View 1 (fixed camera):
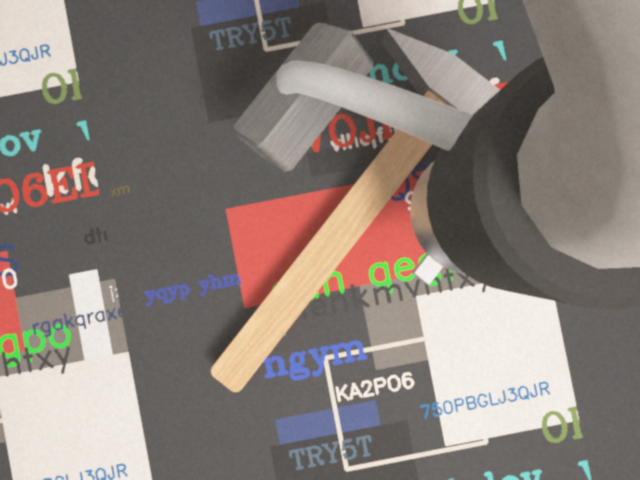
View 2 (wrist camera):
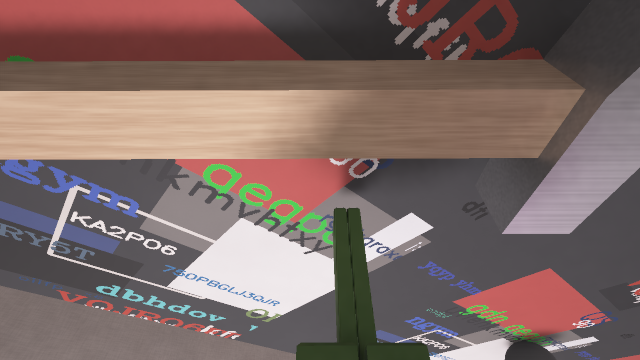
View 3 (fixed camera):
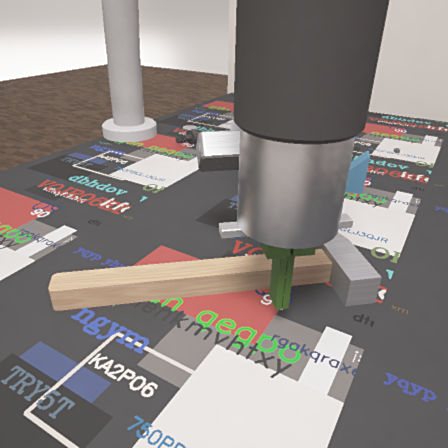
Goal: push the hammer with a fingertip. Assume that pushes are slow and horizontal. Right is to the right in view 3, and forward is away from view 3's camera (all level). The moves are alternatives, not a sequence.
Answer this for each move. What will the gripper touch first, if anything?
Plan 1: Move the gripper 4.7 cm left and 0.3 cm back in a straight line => Nothing
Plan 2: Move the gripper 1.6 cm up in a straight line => Nothing
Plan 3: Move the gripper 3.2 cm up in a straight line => Nothing
